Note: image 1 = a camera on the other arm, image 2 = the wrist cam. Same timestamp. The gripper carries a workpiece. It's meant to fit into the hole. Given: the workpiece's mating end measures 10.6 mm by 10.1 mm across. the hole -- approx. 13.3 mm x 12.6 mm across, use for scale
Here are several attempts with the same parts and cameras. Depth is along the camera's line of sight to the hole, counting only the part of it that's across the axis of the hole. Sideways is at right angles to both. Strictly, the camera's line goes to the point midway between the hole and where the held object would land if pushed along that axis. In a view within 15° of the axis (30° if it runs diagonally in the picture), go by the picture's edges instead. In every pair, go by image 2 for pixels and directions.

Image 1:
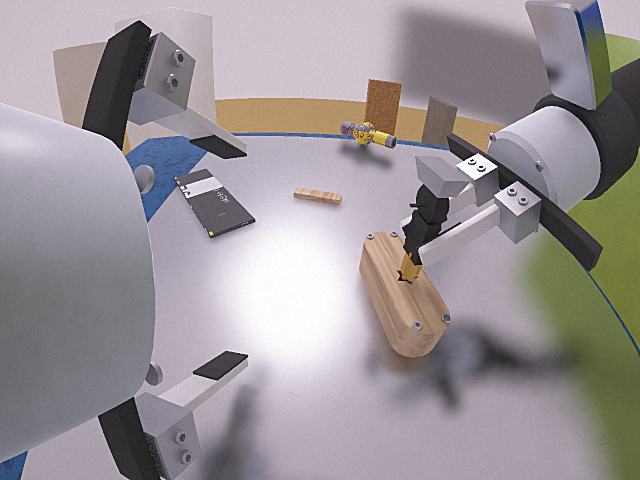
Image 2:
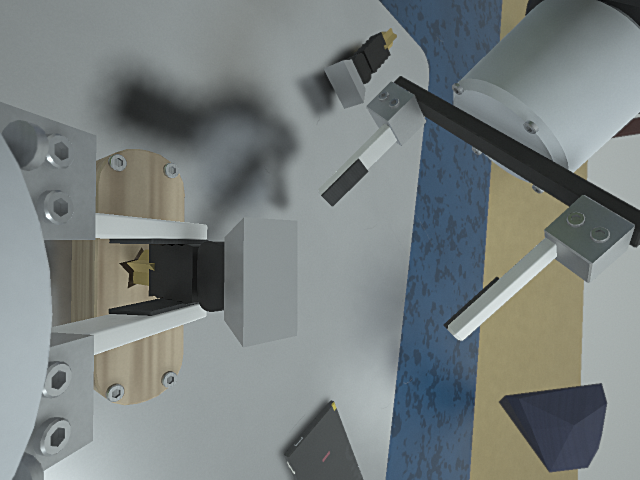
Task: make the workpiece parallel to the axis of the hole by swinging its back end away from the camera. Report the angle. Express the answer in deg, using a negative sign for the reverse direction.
0

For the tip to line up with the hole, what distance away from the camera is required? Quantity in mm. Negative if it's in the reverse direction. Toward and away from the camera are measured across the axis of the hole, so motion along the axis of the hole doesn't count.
0
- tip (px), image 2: (140, 267)
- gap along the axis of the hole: 0 mm

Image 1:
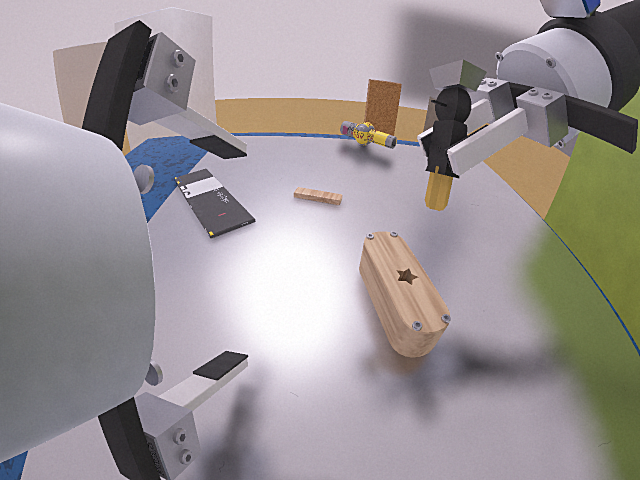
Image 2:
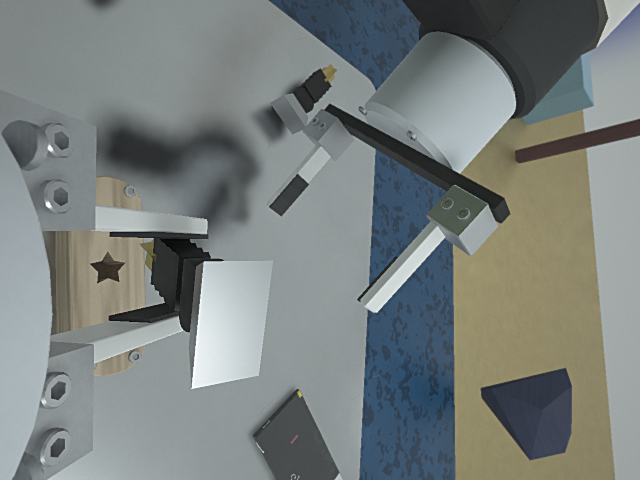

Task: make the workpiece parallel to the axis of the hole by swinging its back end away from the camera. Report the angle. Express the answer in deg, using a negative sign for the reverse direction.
13

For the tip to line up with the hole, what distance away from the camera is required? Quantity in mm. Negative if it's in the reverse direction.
-1
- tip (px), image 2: (154, 247)
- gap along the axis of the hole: 45 mm

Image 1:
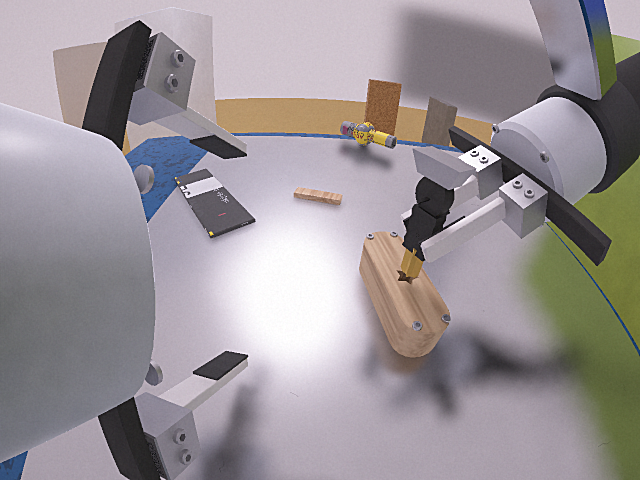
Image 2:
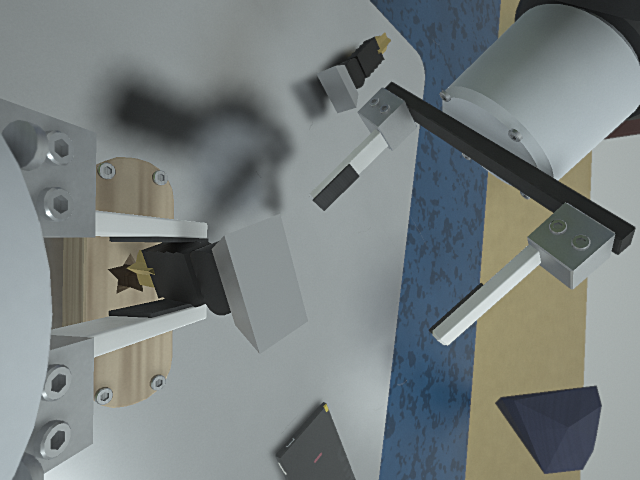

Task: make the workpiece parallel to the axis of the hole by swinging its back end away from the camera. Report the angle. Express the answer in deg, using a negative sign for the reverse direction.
0

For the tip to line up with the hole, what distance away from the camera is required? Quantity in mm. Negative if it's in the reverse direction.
-1
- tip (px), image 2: (141, 266)
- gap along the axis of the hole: 5 mm

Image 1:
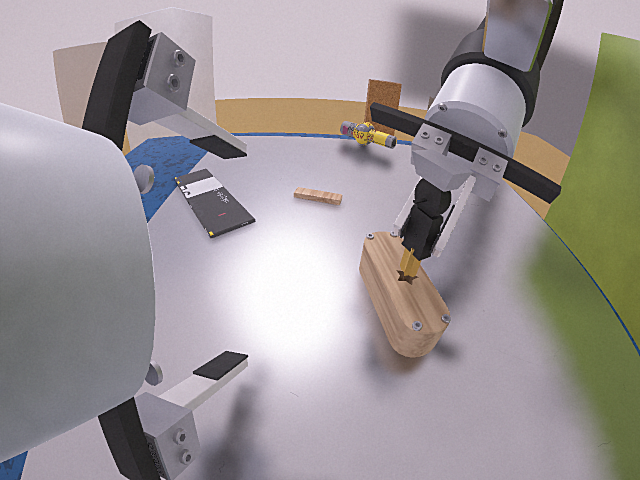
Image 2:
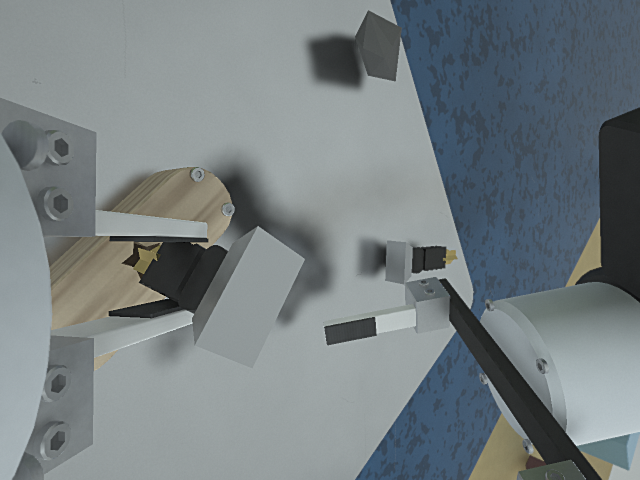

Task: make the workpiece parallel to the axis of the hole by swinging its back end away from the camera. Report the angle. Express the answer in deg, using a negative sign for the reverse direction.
1

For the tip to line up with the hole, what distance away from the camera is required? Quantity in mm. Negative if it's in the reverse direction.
0
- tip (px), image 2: (147, 259)
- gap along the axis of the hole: 3 mm

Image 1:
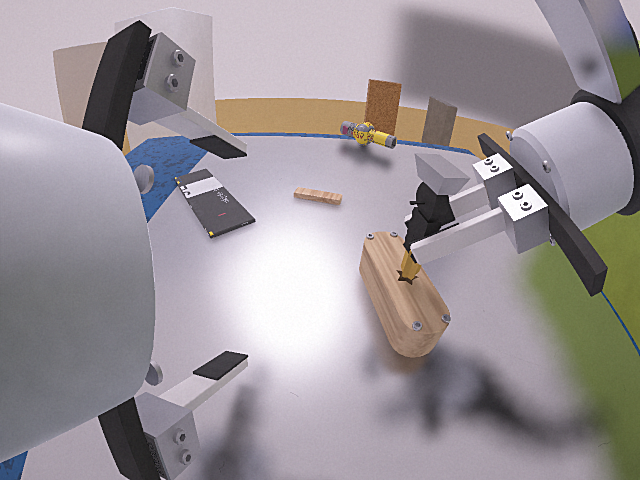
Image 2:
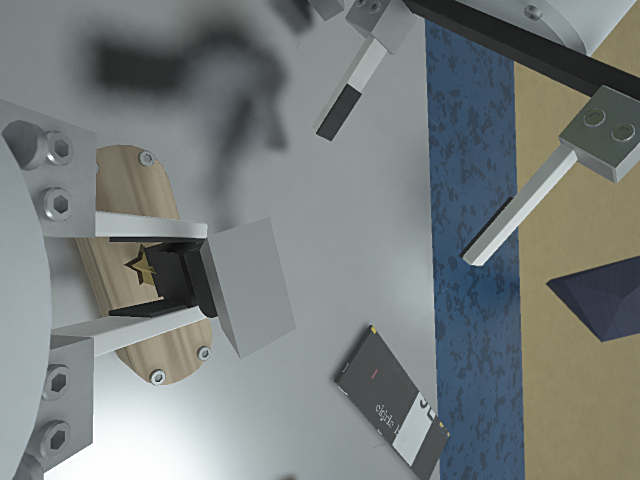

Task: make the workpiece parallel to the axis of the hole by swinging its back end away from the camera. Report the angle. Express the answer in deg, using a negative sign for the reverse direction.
0

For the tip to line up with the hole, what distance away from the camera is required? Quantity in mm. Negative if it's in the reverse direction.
0
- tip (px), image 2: (147, 264)
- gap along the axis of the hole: 1 mm
